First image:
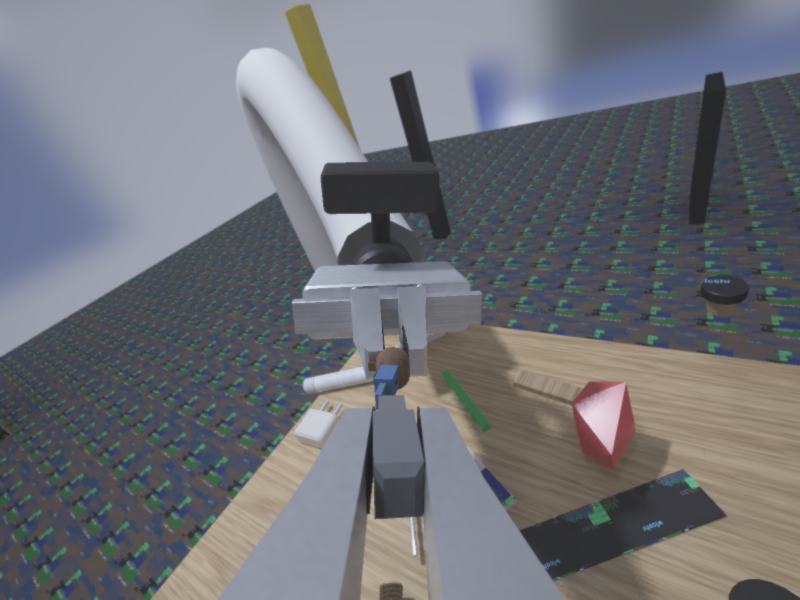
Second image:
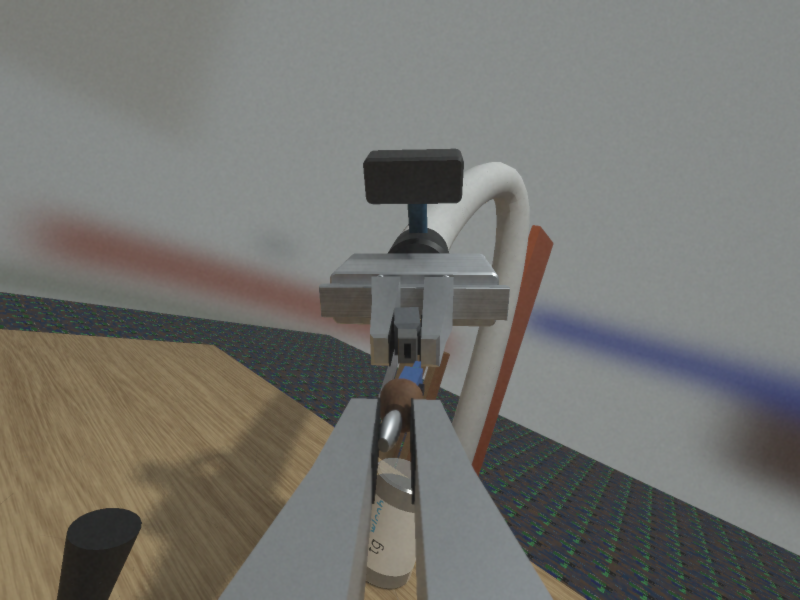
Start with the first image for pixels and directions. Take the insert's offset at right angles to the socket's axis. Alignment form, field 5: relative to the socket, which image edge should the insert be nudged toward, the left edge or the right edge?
Right edge
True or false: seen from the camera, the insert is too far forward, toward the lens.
False
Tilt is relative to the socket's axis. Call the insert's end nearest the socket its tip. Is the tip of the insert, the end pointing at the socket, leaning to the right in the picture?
No
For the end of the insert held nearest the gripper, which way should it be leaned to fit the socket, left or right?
left
